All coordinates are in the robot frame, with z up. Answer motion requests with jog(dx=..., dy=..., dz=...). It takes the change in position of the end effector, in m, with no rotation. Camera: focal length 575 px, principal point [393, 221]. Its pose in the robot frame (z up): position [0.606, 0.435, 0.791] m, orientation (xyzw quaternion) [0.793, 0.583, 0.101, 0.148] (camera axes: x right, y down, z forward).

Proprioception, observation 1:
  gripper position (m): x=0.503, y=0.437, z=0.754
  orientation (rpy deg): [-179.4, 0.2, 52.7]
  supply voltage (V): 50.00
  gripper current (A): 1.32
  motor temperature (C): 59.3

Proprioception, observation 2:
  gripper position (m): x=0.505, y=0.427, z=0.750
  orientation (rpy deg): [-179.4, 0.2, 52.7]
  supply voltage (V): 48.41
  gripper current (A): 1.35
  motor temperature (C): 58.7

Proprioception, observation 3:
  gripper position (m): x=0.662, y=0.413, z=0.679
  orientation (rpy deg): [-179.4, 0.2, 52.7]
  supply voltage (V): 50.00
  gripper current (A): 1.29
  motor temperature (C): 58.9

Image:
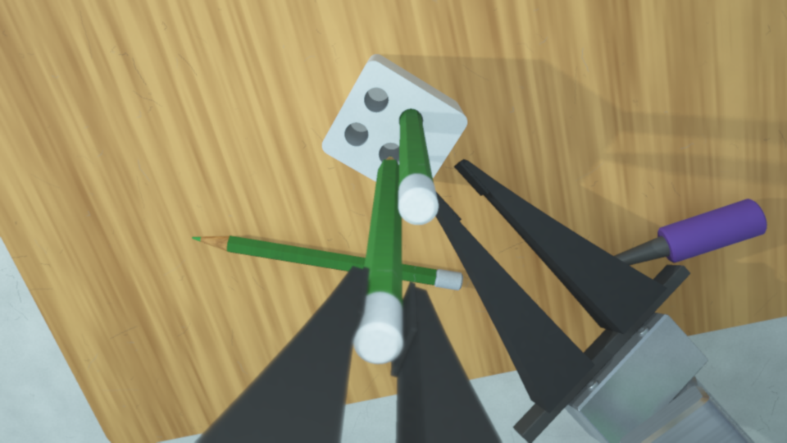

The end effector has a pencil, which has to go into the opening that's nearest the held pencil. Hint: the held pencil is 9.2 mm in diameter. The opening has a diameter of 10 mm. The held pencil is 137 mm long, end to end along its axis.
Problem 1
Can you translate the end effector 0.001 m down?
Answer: jog(dx=0.000, dy=0.000, dz=-0.001)

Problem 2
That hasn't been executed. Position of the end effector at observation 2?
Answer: x=0.505, y=0.427, z=0.750

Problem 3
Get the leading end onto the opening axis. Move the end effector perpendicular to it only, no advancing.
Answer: jog(dx=0.000, dy=0.000, dz=0.000)
